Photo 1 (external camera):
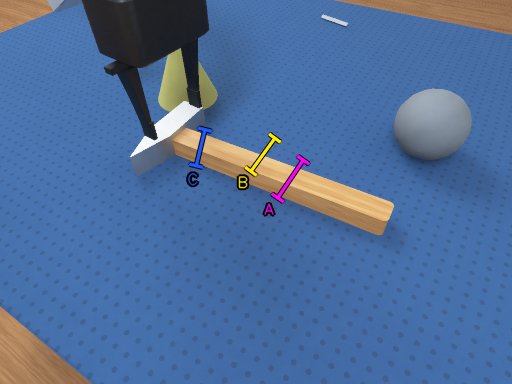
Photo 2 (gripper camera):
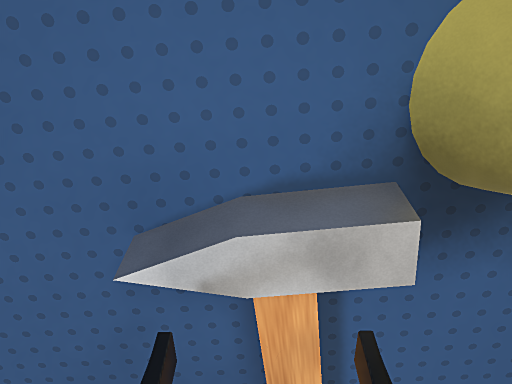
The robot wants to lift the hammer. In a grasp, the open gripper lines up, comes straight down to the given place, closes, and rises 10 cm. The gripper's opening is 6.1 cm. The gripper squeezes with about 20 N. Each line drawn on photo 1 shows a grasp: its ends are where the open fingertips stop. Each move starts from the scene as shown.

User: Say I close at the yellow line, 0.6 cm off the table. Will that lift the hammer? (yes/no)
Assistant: no

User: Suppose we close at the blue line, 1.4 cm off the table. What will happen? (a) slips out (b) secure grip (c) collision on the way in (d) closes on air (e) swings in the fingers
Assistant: e
